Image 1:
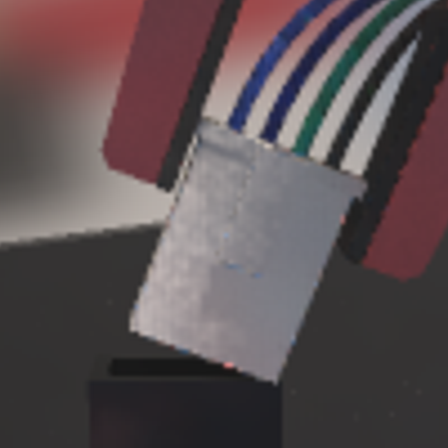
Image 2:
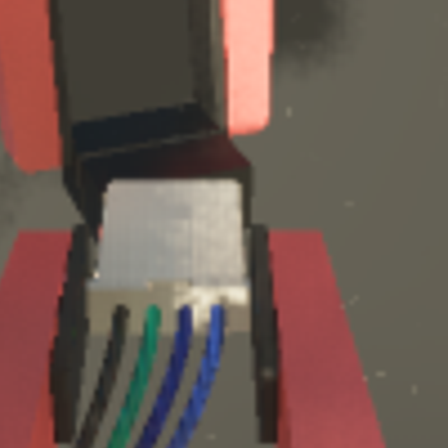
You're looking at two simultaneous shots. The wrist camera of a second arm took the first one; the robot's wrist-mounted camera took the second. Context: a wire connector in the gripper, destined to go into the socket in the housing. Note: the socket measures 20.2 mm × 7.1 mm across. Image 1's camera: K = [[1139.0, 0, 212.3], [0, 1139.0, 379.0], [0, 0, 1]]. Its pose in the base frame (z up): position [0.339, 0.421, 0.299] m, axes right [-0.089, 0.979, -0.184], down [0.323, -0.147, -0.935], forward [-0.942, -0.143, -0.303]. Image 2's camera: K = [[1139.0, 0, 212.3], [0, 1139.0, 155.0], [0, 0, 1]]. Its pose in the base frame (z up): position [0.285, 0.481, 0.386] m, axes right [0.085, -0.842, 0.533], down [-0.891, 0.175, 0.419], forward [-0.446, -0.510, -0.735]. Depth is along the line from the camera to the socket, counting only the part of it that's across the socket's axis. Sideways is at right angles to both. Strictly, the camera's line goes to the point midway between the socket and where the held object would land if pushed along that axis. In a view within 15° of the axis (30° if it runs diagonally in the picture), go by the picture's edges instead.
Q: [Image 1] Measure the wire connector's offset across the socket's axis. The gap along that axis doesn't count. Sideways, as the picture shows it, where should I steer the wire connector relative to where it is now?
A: Further left
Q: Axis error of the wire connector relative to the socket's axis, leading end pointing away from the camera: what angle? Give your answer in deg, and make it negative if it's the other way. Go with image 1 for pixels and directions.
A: -1.1
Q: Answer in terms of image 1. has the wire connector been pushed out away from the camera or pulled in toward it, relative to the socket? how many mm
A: pulled in toward the camera, 5 mm
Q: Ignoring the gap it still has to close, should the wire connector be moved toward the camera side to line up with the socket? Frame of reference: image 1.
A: No
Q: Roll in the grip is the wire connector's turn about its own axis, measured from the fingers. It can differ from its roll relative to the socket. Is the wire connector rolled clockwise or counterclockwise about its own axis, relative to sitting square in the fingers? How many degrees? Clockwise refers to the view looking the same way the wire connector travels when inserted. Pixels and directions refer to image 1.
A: 0.0 deg
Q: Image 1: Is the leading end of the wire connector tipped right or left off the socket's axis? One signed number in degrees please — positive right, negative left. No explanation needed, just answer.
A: -20.9
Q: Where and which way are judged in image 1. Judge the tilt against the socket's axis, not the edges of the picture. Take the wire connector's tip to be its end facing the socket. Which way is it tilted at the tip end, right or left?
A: left
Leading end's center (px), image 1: (202, 351)
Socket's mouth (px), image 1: (186, 366)
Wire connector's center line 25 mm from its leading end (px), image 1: (275, 165)
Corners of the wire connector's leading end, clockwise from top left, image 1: (130, 317), (273, 369), (276, 385), (127, 331)
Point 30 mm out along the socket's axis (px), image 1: (184, 135)
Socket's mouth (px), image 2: (179, 212)
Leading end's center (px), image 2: (173, 200)
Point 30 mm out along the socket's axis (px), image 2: (255, 319)
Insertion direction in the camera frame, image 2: [-0.37, -0.44, 0.82]
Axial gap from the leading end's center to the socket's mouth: 4 mm
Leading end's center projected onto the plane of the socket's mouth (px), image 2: (165, 189)
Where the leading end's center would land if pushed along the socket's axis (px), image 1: (202, 378)
